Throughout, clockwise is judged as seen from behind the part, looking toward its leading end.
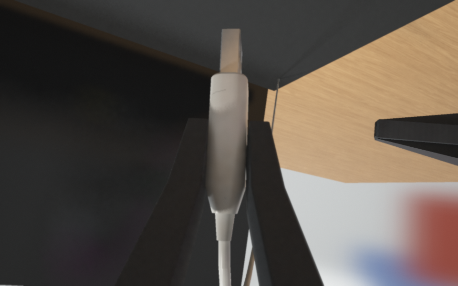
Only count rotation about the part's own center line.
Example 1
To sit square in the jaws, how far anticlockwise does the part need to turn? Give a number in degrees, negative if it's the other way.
-5.8
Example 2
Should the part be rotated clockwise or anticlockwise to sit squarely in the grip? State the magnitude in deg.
5.8° clockwise
